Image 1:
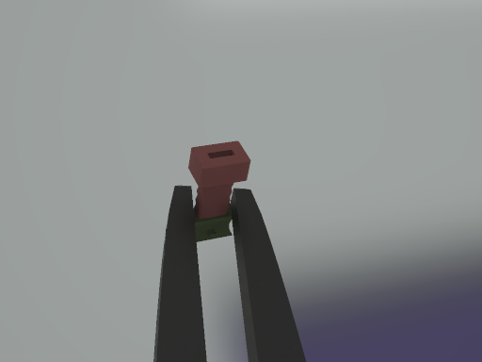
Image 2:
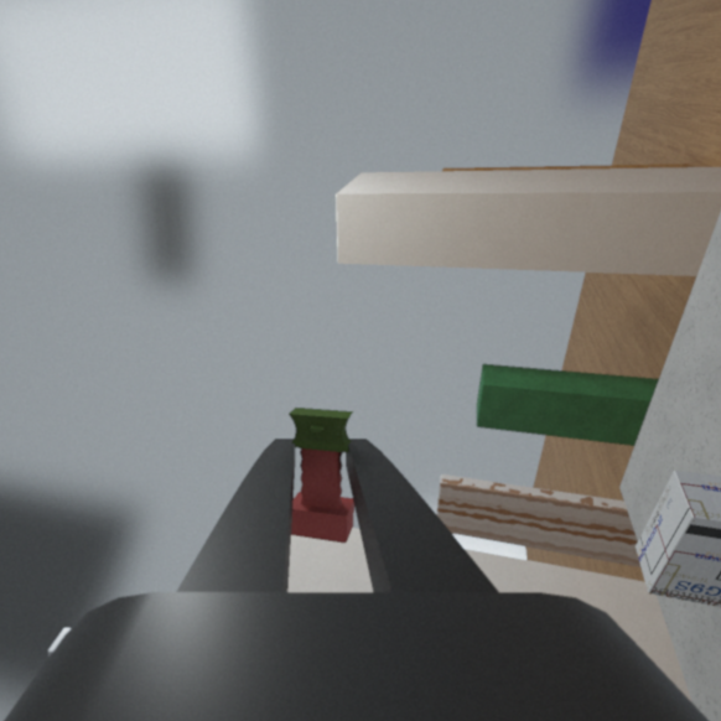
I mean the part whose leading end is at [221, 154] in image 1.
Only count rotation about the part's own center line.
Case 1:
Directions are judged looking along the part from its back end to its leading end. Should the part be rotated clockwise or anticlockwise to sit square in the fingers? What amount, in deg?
Anticlockwise, 17°
